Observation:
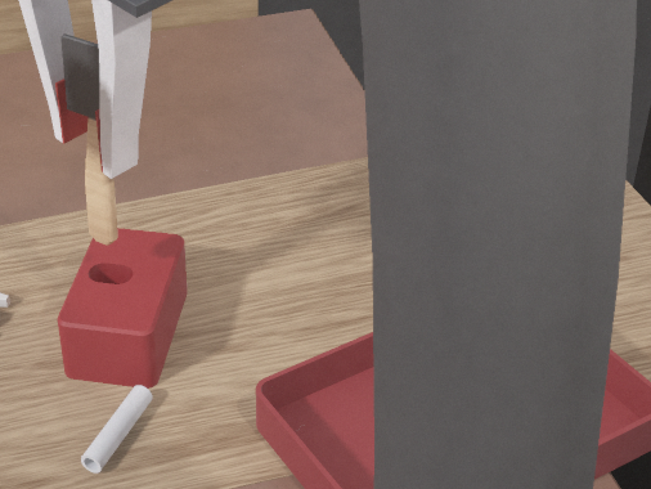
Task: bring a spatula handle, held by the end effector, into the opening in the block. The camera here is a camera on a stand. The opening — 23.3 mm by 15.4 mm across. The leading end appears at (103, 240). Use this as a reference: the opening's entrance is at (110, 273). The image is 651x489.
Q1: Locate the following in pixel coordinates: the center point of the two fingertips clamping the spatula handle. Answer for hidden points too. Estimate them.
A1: (96, 150)

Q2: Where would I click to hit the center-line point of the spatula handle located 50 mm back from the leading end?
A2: (97, 158)

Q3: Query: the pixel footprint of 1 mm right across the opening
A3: 2.0

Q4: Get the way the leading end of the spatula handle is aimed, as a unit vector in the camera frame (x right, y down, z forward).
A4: [0.03, 0.80, 0.60]

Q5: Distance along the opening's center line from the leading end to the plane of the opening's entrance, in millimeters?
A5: 25.9 mm

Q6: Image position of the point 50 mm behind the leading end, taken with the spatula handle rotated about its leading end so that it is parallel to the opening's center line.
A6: (95, 158)

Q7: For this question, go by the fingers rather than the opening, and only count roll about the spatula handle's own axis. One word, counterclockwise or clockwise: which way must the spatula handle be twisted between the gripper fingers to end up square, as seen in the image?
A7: clockwise

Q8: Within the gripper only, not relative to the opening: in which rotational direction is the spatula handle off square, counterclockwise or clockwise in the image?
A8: Counterclockwise

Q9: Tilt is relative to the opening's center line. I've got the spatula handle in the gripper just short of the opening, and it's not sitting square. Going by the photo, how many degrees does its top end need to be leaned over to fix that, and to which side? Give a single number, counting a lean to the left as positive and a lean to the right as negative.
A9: 2°

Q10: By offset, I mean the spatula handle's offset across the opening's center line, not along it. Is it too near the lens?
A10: Yes

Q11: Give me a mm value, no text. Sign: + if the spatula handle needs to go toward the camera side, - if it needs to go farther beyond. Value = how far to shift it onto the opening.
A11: -5.1

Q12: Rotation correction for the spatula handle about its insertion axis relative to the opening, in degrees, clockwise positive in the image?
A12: -20

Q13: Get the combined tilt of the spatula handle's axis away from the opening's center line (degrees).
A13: 2°
